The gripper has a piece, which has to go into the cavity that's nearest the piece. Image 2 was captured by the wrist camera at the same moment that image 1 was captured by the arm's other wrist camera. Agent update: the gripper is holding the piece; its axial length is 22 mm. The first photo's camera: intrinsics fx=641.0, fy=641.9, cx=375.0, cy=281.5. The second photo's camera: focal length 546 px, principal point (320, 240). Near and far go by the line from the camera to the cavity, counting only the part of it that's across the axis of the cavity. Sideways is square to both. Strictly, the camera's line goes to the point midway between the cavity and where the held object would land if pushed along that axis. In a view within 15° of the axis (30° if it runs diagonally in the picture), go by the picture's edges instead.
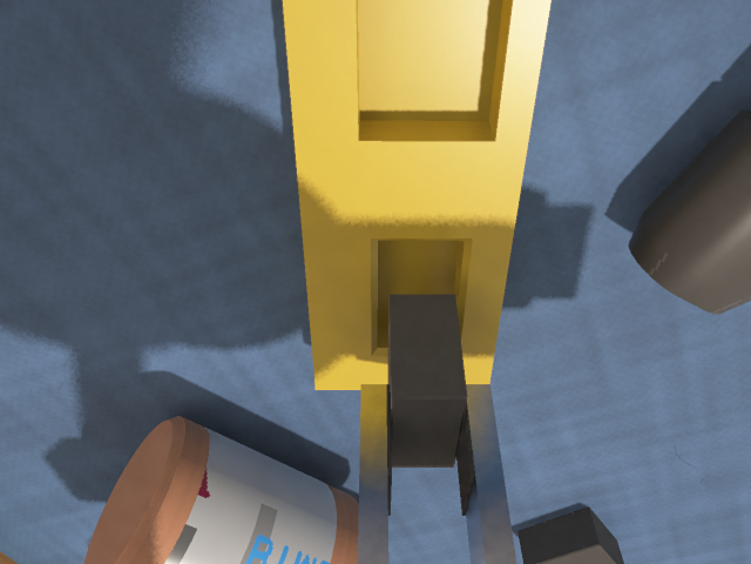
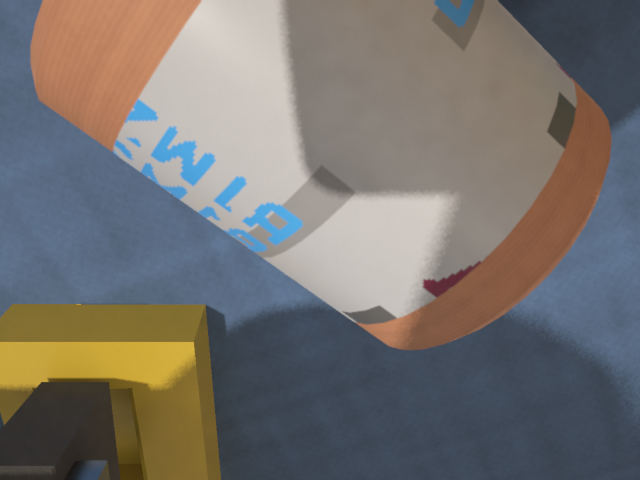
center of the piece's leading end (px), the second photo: (83, 435)
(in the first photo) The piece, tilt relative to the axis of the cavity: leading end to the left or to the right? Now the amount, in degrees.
right, 1°
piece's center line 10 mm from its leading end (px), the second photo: (60, 473)
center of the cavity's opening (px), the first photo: (418, 301)
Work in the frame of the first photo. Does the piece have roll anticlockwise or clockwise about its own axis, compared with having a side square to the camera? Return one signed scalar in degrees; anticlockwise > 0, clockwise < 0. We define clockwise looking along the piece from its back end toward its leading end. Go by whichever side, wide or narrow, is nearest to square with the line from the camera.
-5
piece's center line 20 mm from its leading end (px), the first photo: (424, 423)
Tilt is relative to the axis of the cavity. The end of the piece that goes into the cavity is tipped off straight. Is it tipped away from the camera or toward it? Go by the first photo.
toward
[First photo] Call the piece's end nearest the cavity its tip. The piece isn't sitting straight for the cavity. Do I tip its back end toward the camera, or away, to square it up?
Toward
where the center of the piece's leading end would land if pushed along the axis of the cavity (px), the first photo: (418, 324)
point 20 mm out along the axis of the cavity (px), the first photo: (424, 378)
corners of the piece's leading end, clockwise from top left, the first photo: (389, 292), (455, 292), (445, 368), (387, 368)
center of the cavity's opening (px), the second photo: (95, 446)
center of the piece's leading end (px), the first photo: (419, 333)
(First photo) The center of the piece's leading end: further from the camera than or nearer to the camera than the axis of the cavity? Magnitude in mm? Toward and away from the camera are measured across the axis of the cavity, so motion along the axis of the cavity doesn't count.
further, 6 mm
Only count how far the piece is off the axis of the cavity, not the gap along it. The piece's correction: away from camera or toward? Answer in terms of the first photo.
Toward the camera.
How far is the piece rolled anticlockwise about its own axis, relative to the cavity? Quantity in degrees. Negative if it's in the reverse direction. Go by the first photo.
0
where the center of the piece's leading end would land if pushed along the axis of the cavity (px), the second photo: (88, 424)
